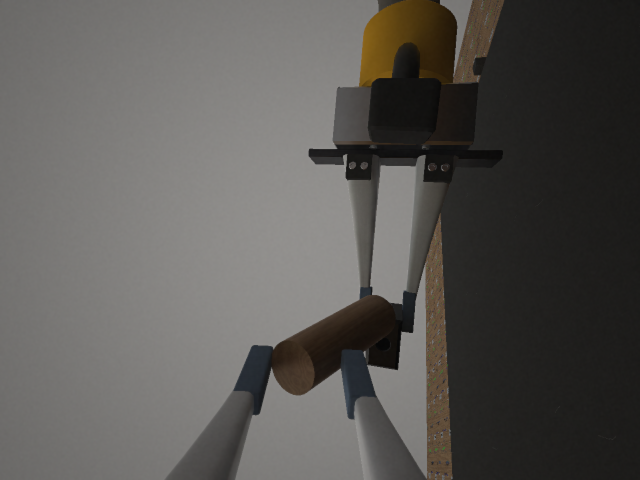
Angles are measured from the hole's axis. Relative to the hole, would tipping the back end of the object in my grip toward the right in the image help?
Yes
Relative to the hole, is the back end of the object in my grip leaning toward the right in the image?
No
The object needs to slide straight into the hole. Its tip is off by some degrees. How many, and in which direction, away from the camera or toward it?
4.6 degrees, away from the camera.
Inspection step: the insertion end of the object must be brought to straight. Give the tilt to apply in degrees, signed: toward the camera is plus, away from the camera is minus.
4.6°
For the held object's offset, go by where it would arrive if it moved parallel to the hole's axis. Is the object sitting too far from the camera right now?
No
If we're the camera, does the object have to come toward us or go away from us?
away from us
